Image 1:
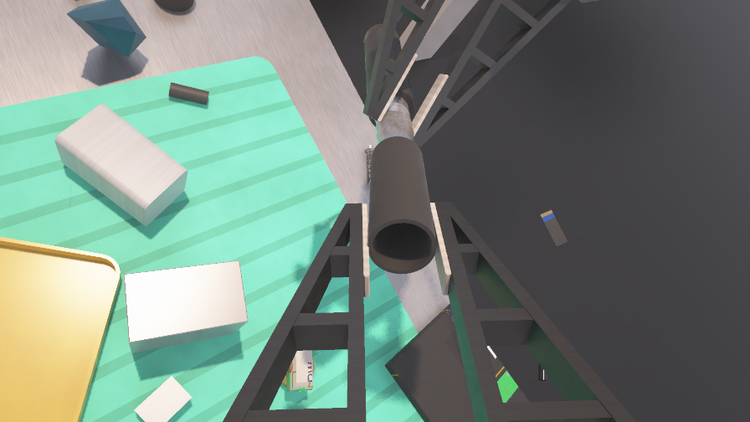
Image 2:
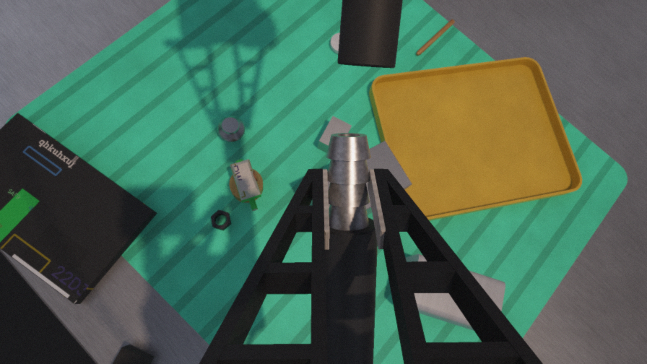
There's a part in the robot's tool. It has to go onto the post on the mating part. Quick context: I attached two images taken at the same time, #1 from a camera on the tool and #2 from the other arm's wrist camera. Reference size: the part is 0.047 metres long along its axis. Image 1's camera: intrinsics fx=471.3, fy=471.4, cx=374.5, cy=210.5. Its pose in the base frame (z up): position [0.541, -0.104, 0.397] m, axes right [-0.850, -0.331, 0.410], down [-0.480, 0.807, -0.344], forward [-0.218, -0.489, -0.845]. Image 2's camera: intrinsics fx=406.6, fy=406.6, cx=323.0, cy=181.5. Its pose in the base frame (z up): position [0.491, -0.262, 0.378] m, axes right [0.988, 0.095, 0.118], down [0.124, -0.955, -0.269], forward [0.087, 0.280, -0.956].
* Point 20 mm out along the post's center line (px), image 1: (400, 173)
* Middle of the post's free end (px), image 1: (396, 144)
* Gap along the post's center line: 20.7 mm
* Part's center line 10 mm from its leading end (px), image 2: (369, 29)
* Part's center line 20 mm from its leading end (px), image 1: (398, 191)
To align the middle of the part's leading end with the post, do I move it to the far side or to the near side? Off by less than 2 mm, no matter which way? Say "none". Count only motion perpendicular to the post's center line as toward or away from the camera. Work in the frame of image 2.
Far side
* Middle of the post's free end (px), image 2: (348, 135)
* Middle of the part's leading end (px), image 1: (396, 159)
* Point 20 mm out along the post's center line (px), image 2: (349, 68)
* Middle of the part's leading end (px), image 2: (366, 66)
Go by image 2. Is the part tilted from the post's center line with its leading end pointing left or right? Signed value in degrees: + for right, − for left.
-4
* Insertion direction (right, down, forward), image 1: [-0.03, -0.59, 0.80]
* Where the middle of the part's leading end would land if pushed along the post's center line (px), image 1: (392, 130)
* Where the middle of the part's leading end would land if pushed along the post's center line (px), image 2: (364, 136)
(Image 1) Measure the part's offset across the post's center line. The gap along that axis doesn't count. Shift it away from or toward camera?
Away
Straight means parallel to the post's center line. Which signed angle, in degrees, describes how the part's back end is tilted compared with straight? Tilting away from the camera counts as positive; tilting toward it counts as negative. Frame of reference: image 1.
-4°
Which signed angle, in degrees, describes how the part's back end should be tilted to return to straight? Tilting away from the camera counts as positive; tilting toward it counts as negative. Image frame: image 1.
+4°
